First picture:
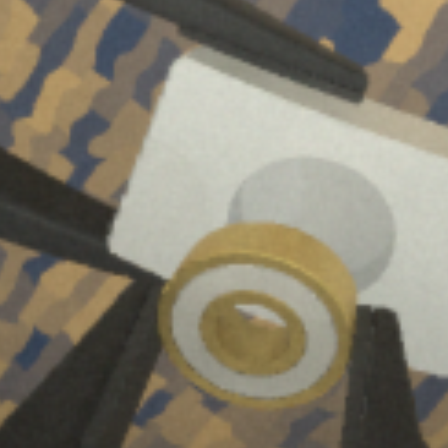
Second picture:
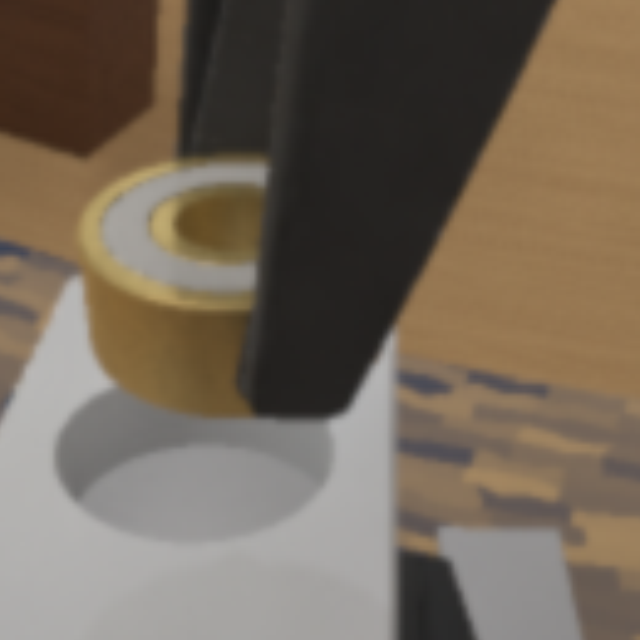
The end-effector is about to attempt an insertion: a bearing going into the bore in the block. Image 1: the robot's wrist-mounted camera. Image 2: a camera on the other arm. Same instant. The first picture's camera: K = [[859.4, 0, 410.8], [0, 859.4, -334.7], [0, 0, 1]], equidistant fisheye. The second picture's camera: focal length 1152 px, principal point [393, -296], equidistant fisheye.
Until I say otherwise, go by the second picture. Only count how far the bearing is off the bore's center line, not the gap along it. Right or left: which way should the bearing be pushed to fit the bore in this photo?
It should be pushed to the left.

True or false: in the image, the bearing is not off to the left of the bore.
True

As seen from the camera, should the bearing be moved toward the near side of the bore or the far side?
far
